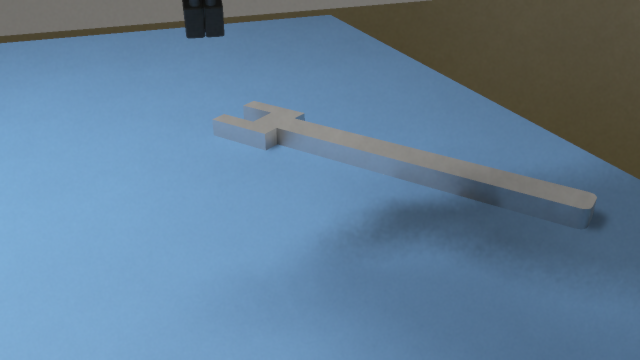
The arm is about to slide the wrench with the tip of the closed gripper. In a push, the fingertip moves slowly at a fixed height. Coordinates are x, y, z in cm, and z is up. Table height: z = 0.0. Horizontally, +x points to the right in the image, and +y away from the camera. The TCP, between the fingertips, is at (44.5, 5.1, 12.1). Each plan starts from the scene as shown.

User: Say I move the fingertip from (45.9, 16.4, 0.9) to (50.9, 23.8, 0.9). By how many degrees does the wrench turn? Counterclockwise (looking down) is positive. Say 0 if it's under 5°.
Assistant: -26

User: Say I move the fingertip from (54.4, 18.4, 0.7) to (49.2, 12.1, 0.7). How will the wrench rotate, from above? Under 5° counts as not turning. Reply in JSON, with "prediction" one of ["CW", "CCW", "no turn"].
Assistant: {"prediction": "CCW"}

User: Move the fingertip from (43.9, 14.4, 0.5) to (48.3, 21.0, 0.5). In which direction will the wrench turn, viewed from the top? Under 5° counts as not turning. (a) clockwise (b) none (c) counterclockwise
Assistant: a

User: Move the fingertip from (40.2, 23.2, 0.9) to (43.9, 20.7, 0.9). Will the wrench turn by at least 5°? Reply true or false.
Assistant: false

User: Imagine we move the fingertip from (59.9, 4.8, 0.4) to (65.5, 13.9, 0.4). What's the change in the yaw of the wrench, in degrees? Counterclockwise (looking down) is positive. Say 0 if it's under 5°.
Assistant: 23

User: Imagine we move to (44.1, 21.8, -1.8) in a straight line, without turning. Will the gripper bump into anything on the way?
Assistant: Yes.

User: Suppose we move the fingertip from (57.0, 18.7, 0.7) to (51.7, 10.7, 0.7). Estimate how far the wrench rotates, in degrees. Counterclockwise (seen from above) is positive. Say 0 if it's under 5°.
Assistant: -30

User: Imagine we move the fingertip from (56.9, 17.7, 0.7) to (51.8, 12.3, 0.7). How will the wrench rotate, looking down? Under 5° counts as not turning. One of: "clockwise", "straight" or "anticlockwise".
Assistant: clockwise

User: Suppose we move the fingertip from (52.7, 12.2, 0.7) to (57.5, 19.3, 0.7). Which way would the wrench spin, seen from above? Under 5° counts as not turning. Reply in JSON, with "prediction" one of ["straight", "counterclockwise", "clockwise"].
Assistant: {"prediction": "counterclockwise"}

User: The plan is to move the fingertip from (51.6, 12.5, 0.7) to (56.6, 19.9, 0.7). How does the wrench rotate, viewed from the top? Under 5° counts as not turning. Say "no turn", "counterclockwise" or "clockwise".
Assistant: counterclockwise

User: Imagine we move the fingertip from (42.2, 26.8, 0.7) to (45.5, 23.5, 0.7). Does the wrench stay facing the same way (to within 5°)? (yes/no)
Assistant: yes
